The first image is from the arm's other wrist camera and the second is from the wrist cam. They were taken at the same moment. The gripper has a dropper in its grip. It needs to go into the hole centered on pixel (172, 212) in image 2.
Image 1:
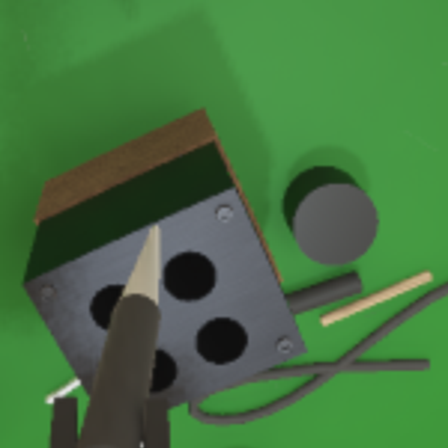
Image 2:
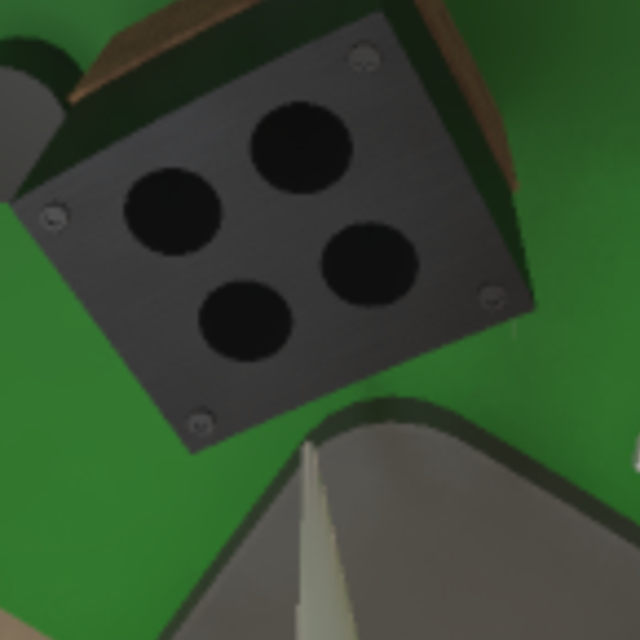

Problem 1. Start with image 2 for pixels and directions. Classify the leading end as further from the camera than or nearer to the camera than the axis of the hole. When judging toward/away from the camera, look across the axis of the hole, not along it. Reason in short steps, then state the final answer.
Image 2: leading end at [308, 446], hole at [172, 212]
Image 1: leading end at [155, 228], hole at [221, 341]
Let g be the gap along the axis, d the offset away from image 2's camera, and s the offset to the right in image 2
s ≈ 28.5 mm
In image 2 it looks 29.2 mm out along the axis: 0.41 g + 0.9 d - 0.15 s = 29.2
In image 1 it looks -32.5 mm out along the axis: 0.46 g - 0.79 d - 0.41 s = -32.5
Solving: g = 10.5 mm, d = 32.4 mm
So: further

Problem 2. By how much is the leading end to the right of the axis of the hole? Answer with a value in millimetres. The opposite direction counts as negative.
28.5

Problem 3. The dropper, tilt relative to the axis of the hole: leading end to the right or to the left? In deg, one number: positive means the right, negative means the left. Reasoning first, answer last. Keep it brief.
Leading end at [308, 446]
30 mm back along its center line: [319, 557]
If it were straight, that would be at [298, 558]
The difference has a component of 20.6 px to the right
At about 6.83 px/mm, that's 20.6 / 6.83 = 3.0 mm
Its tail end leans asin(3.0 / 30) = 6° that way, so its leading end points to the left
So: -6
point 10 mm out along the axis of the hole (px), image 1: [225, 357]
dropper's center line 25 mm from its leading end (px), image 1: [148, 262]
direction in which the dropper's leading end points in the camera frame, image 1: [0.13, -0.49, 0.86]
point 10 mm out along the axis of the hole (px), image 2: [163, 237]
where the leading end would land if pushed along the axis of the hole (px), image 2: [311, 413]
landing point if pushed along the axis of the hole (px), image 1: [154, 215]

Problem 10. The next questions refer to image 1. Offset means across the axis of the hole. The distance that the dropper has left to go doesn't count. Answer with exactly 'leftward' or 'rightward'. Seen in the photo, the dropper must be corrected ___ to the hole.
rightward

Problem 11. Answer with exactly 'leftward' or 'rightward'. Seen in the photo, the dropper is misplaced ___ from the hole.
leftward
